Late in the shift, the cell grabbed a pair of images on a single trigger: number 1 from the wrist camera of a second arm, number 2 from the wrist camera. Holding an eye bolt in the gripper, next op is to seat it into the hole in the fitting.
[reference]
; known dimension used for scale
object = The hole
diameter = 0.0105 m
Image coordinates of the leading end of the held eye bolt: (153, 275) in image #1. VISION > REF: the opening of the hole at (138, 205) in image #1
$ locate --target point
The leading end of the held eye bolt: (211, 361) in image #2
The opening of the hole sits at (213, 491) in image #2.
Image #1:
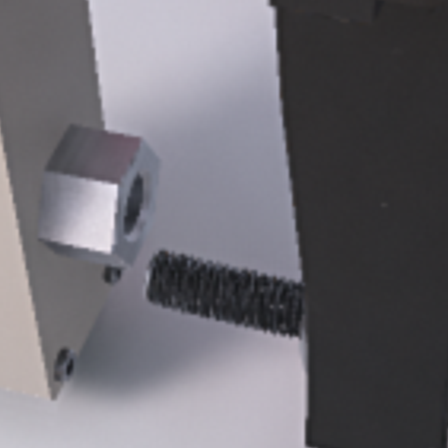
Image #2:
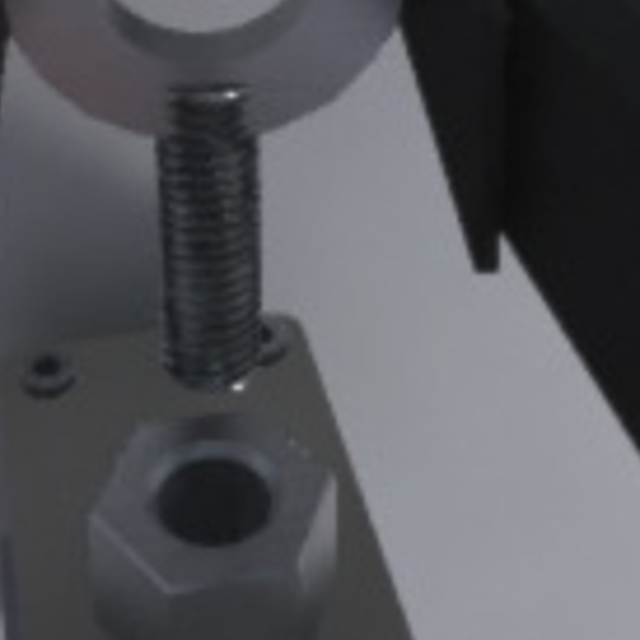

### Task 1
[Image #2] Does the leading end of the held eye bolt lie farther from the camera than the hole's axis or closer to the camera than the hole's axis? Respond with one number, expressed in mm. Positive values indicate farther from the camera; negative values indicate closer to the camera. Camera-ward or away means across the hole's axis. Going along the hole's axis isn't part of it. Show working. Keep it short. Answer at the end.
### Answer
Image #2: tip at (211, 361), hole at (213, 491)
Image #1: tip at (153, 275), hole at (138, 205)
Let g be the gap along the axis, d the offset away from image #2's camera, and s the offset to the right in image #2
s ≈ 0.3 mm
In image #2 it looks 11.8 mm out along the axis: 0.7 g + 0.71 d = 11.8
In image #1 it looks 11.2 mm across the axis (down is positive): 0.78 d + 0.62 s = 11.2
Solving: g = 2.5 mm, d = 14.1 mm
Final answer: +14.1
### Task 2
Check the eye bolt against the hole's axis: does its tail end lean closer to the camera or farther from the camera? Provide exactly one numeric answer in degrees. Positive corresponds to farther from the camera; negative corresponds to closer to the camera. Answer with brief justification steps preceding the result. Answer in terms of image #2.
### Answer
Tip at (211, 361)
30 mm back along its center line: (206, 97)
If it were straight, that would be at (203, 101)
The difference has a component of 4.1 px farther from the camera
At about 5.99 px/mm, that's 4.1 / 5.99 = 0.7 mm
Its tail end leans asin(0.7 / 30) = 1° that way, so its tip points closer to the camera
Final answer: +1
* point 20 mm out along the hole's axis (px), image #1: (253, 228)
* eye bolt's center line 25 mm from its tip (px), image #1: (294, 309)
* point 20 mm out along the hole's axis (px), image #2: (207, 315)
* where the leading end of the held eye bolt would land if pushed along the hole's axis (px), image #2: (212, 381)
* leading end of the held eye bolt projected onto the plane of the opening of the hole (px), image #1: (139, 273)
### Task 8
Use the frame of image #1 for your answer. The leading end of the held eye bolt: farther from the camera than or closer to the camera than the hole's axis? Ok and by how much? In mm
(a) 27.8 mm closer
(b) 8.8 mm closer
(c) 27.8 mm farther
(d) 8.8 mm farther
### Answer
d
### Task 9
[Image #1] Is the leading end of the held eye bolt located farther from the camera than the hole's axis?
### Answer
yes
